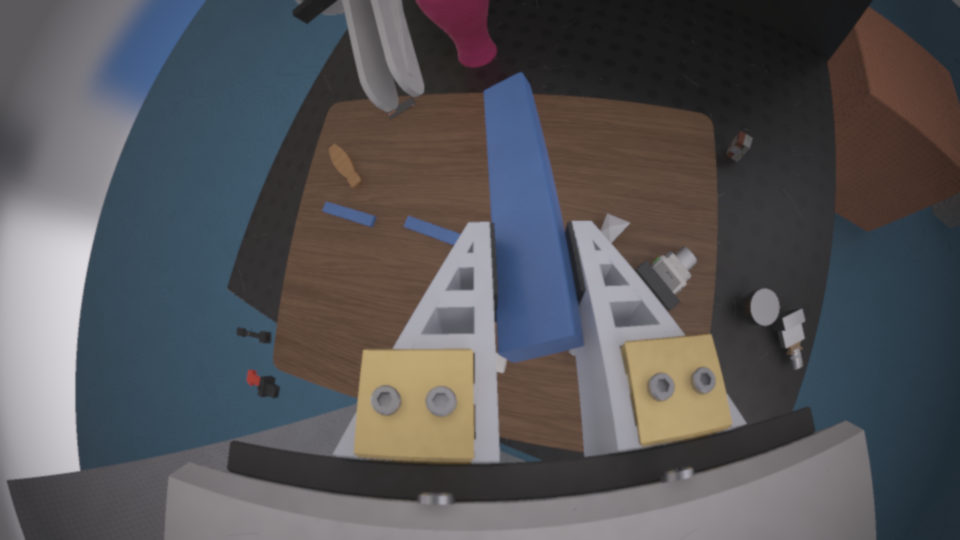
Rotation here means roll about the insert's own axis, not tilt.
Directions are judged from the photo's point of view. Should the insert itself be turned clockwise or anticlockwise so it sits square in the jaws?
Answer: clockwise
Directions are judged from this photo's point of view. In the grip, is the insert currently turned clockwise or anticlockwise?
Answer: anticlockwise
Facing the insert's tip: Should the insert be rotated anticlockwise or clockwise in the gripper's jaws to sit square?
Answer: anticlockwise
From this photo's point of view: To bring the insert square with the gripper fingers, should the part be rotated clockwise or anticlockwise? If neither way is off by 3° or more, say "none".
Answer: clockwise
